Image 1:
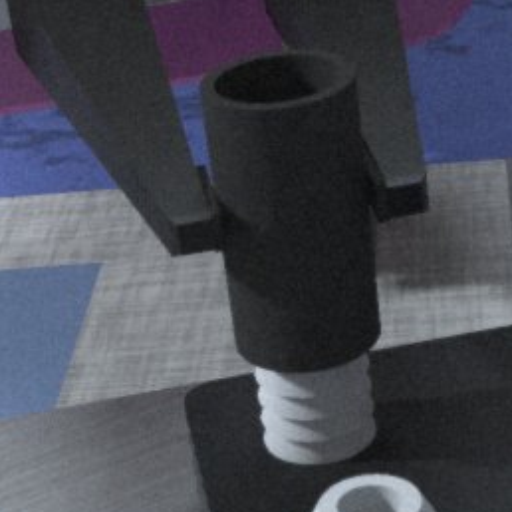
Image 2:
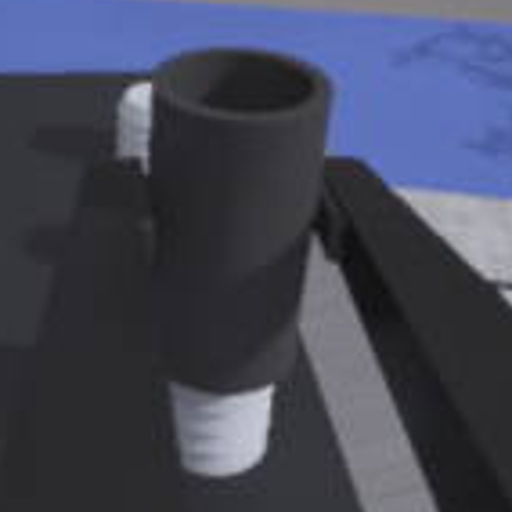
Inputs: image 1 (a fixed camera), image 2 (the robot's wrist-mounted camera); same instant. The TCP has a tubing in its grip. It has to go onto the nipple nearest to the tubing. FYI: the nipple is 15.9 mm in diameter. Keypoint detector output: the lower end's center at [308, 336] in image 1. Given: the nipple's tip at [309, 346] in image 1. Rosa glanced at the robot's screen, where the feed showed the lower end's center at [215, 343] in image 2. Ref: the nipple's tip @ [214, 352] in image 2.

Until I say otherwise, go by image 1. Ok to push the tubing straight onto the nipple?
Yes. It's lined up and straight, so push it straight on.
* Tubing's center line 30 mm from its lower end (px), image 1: [283, 134]
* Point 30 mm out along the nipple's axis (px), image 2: [234, 153]
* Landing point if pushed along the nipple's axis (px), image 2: [214, 352]
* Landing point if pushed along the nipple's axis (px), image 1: [309, 346]
